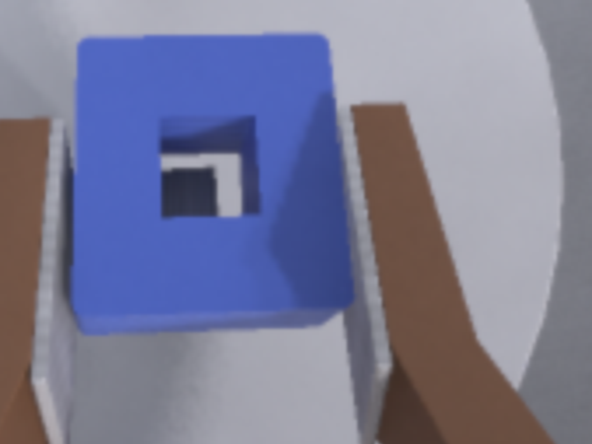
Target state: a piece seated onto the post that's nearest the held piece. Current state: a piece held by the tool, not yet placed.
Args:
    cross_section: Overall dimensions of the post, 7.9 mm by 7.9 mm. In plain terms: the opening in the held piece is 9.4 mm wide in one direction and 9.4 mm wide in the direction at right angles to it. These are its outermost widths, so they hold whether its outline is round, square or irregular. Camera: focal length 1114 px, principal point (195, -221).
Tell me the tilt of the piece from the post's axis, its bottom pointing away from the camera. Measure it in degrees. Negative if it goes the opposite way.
5
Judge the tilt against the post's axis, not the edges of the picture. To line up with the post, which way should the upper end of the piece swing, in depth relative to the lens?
Away from the lens
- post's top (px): (181, 204)
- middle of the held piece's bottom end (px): (198, 199)
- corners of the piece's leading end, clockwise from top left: (80, 83), (305, 79), (328, 327), (75, 336)
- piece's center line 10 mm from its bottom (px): (205, 178)
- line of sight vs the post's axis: 16 degrees
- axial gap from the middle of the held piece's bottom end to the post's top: 1.8 mm
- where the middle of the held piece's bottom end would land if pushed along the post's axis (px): (197, 204)
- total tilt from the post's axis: 6 degrees
